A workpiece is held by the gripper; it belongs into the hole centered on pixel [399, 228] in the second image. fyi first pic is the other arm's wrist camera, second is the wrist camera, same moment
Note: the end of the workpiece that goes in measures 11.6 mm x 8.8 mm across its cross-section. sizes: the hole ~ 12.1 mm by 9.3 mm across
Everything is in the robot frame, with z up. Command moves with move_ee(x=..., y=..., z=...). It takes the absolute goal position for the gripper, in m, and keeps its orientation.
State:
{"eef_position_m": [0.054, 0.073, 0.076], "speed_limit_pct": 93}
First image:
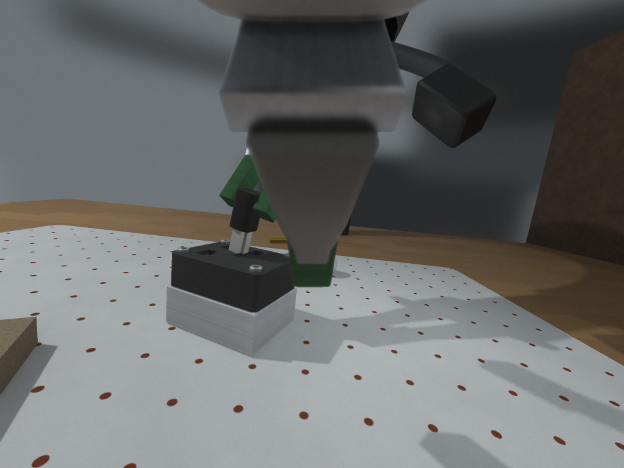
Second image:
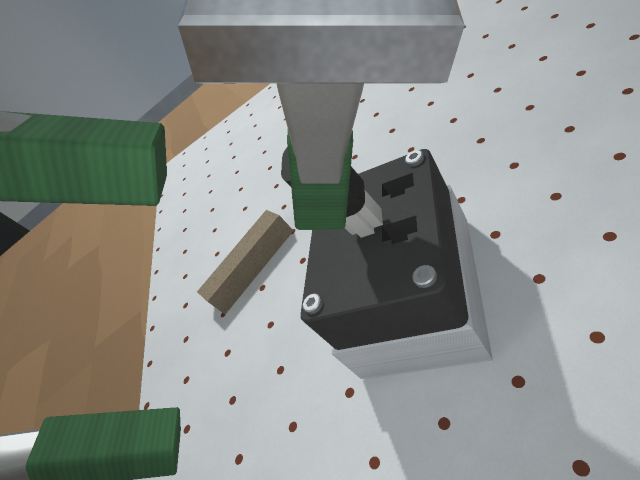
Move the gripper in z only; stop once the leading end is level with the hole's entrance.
move_ee(x=0.054, y=0.073, z=0.074)
